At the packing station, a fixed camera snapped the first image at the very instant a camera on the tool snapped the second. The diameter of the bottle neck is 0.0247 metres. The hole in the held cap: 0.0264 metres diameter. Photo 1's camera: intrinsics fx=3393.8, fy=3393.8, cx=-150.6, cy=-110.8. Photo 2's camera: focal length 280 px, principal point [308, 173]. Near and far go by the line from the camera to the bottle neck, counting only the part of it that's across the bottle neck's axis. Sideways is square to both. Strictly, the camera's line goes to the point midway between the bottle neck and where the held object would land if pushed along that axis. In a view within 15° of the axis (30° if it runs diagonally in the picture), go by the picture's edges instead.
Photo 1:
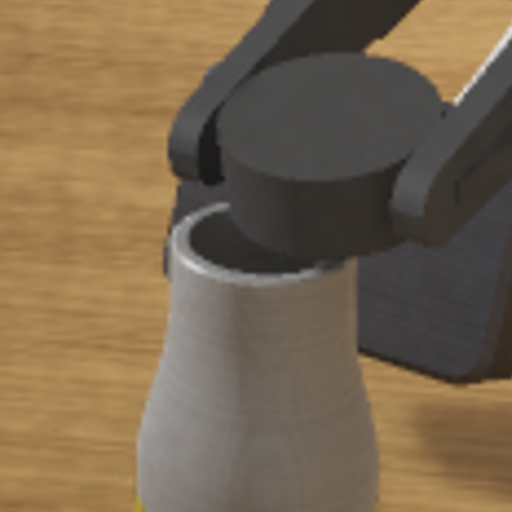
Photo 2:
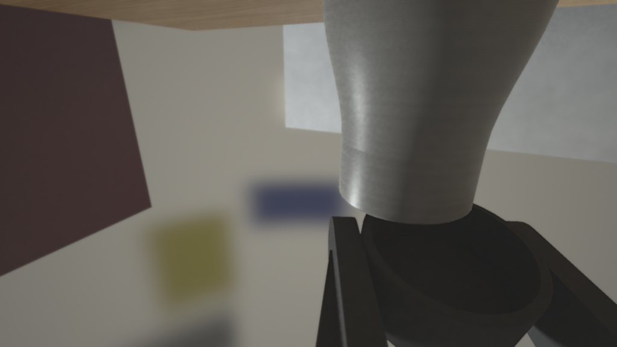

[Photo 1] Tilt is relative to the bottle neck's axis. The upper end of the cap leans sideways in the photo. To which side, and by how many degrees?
Left, 8°

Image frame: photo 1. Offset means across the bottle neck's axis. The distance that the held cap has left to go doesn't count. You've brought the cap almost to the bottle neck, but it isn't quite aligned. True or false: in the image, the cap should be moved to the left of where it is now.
True

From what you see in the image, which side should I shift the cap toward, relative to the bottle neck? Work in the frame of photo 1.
The left

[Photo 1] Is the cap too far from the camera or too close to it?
Too far from the camera, by 6 mm.

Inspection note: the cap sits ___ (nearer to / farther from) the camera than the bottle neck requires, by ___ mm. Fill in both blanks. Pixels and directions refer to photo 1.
Farther from, 6 mm

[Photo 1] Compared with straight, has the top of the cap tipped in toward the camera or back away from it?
It has tipped 9 degrees in toward the camera.
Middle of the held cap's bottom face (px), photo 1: [339, 194]
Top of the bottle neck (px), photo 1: [263, 239]
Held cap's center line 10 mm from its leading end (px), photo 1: [331, 133]
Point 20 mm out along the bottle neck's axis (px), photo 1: [267, 102]
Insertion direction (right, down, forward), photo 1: [0.02, 0.93, 0.36]
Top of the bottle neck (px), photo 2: [401, 193]
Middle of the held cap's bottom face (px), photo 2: [448, 240]
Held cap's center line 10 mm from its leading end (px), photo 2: [432, 277]
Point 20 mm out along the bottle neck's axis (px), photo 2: [390, 274]
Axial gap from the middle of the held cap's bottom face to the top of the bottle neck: 4 mm
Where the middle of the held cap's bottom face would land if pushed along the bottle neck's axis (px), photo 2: [453, 218]
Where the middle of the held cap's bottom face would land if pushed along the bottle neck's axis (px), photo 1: [338, 223]

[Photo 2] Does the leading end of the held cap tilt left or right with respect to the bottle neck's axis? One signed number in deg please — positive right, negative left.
7
